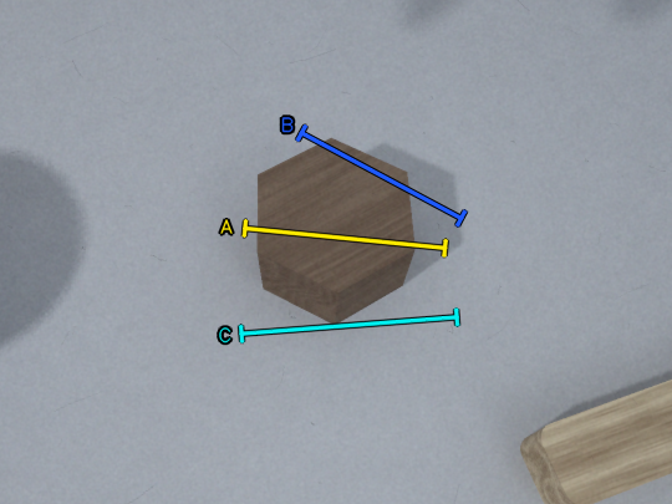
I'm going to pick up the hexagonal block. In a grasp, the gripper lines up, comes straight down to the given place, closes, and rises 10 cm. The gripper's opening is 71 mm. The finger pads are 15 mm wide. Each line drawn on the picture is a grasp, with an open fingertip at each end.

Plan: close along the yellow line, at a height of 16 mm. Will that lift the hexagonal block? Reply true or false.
true
